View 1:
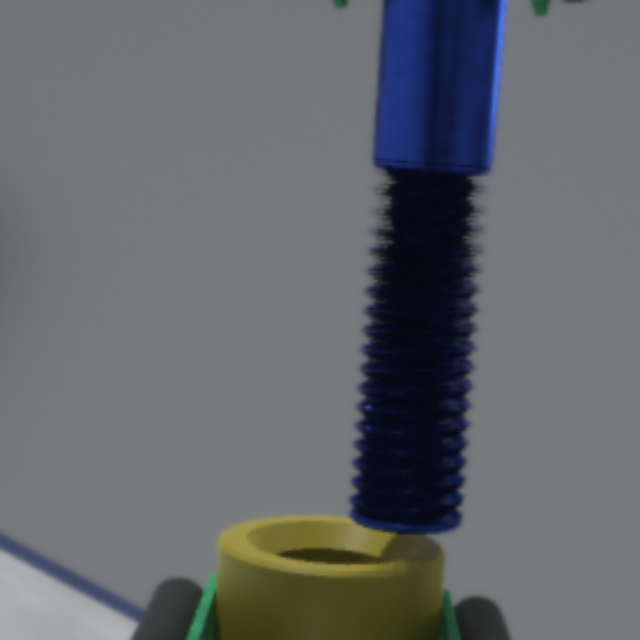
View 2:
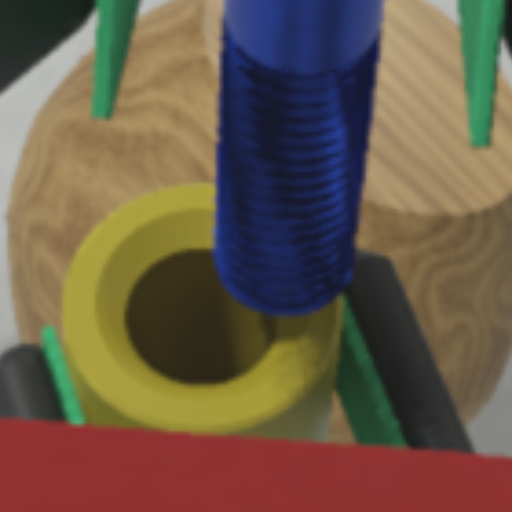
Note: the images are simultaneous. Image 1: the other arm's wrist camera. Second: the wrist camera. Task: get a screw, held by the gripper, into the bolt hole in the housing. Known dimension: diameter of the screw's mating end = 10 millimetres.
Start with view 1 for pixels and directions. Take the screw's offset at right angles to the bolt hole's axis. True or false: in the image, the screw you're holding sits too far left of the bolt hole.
False
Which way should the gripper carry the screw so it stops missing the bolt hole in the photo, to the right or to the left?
It should carry it to the left.
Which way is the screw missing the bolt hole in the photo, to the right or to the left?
It's missing it to the right.
